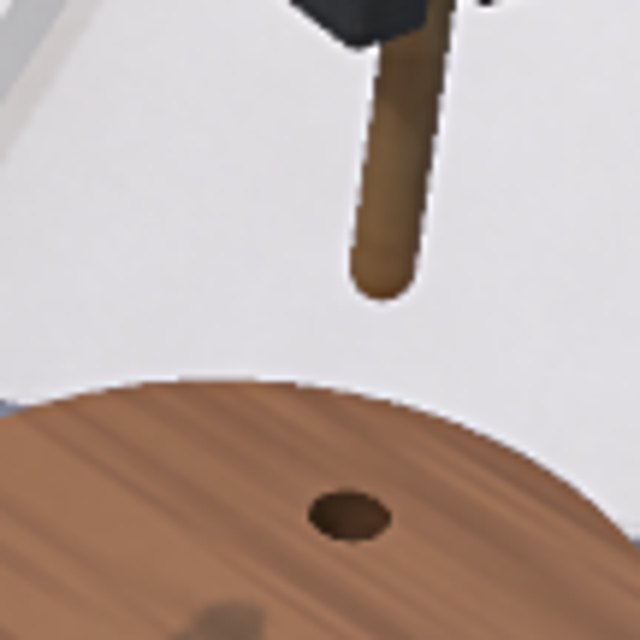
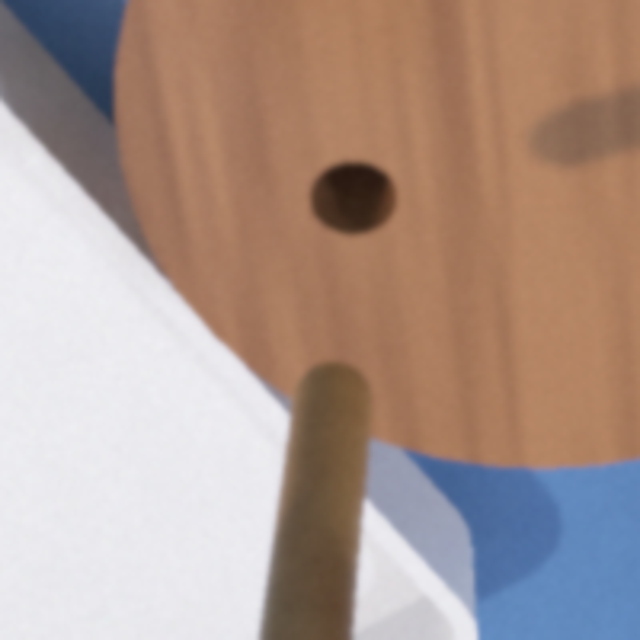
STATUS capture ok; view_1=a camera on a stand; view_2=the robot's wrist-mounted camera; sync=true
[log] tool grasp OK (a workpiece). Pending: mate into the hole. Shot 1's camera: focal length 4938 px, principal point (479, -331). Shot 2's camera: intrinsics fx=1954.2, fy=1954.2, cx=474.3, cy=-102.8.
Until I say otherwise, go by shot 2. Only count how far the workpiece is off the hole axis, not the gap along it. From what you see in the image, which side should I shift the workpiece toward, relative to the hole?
The right
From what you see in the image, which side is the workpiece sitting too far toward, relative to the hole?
The left
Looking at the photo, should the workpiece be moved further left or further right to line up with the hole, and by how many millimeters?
Further right, 1.4 mm
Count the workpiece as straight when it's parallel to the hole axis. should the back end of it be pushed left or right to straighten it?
right
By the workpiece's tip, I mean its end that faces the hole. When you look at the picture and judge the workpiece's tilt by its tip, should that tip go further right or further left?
The tip should go further left.
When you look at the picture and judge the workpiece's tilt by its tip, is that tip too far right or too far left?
The tip is too far right.
